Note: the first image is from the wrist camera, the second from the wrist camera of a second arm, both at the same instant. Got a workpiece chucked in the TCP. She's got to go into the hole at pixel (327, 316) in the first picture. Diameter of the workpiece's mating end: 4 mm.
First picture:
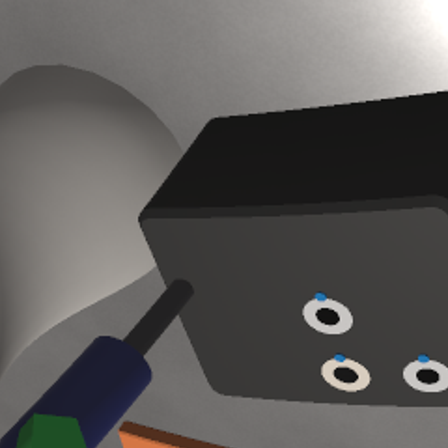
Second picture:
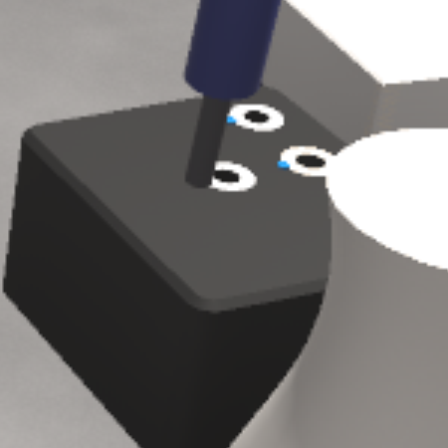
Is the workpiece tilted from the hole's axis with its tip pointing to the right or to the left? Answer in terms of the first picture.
Right
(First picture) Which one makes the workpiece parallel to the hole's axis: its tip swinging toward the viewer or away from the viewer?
Away
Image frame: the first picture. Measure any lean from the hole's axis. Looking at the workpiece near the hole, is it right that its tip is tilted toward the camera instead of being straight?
Yes
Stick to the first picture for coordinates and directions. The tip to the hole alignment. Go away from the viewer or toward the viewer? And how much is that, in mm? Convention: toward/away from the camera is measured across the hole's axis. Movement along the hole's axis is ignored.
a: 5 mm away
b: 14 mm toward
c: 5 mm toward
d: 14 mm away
a
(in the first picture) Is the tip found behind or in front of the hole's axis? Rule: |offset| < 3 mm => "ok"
In front
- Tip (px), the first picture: (185,285)
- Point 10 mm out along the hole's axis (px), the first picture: (308,358)
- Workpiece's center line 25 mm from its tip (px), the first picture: (94,393)
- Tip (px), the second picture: (197,182)
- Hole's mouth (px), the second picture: (226,176)
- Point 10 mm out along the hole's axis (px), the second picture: (237,120)
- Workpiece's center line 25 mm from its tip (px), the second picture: (231,37)
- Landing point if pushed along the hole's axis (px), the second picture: (185,248)
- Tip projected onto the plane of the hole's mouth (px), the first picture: (213,241)
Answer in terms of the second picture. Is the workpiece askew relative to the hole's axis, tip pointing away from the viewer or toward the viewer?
Away
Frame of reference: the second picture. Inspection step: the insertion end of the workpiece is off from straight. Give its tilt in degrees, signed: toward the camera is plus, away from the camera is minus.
-5°
